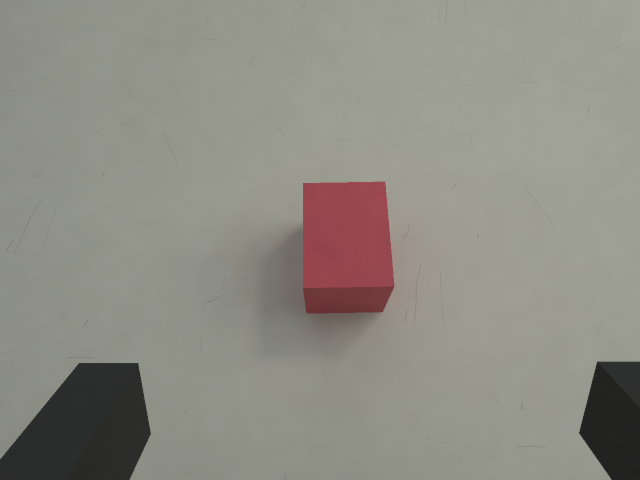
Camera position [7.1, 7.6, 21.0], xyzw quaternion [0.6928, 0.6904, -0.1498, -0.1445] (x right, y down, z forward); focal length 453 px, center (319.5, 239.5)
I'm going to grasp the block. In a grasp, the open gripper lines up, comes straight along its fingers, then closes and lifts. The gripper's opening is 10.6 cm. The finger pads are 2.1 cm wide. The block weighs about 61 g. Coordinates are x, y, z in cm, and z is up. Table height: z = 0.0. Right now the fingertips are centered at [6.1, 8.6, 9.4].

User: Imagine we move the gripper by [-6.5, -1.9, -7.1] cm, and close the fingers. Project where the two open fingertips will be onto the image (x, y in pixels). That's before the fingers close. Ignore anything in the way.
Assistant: [182, 257] and [421, 256]

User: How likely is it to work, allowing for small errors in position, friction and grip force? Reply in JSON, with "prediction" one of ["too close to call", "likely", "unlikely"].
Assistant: {"prediction": "likely"}

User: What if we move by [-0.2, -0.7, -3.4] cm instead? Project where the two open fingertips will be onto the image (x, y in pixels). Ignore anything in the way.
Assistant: [165, 401] and [505, 400]

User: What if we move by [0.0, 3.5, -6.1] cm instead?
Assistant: [301, 412] and [592, 411]
